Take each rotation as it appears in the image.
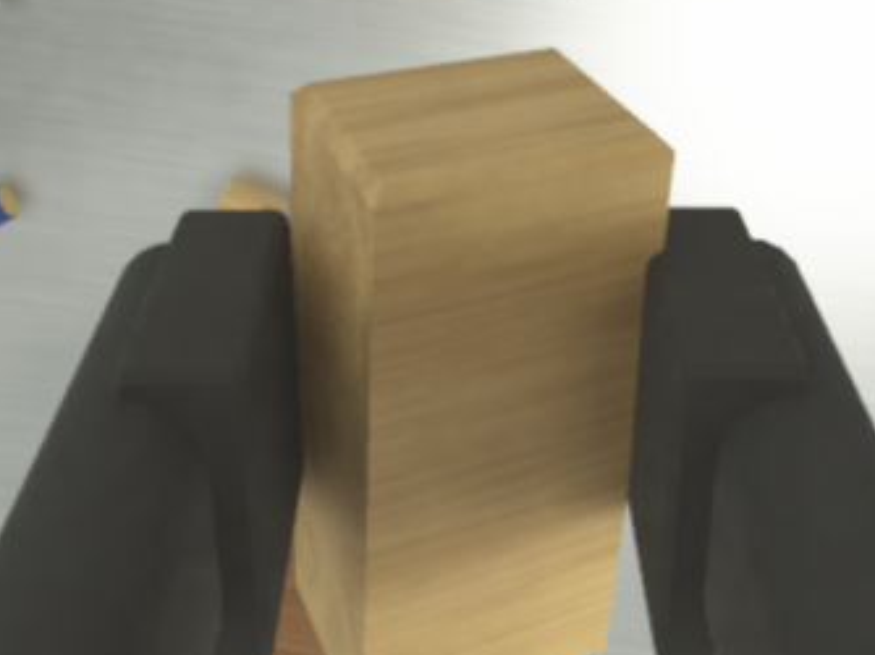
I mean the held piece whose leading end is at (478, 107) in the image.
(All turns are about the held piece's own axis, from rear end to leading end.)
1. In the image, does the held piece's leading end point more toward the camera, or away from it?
toward

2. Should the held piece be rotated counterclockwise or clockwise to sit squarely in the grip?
clockwise
